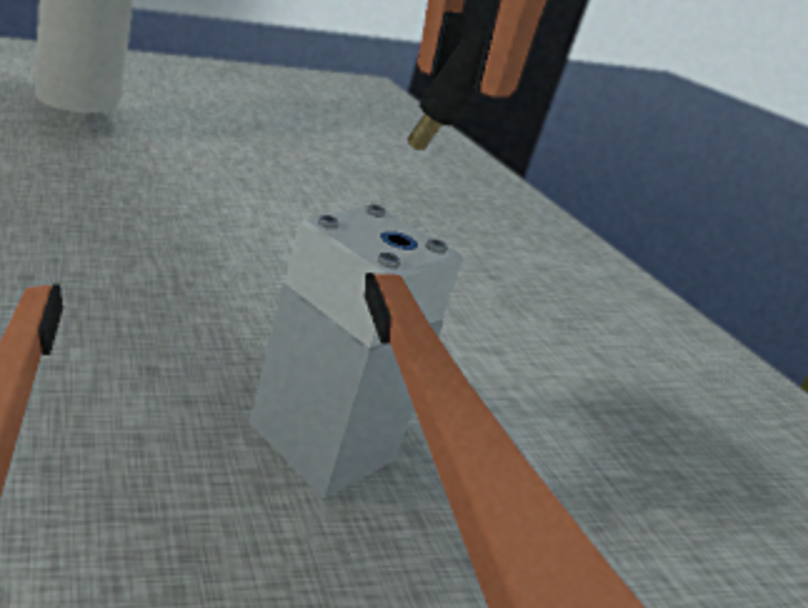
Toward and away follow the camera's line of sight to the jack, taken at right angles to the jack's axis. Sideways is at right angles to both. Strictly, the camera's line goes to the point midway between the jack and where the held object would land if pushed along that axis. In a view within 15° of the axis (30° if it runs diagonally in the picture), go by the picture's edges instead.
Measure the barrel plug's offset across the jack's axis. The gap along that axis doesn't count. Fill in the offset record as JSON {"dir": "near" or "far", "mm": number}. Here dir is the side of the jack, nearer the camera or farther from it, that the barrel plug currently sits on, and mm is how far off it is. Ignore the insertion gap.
{"dir": "far", "mm": 9}

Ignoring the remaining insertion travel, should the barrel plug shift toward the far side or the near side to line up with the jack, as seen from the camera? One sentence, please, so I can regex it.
It should shift toward the near side.

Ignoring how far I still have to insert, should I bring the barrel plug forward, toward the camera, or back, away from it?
I should bring it forward.

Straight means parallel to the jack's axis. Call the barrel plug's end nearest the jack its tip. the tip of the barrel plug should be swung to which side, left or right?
right

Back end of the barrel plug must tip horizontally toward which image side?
Left

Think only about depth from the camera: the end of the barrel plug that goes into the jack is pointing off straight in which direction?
Away from the camera

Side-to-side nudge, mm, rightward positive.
3 mm

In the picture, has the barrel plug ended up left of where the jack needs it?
Yes
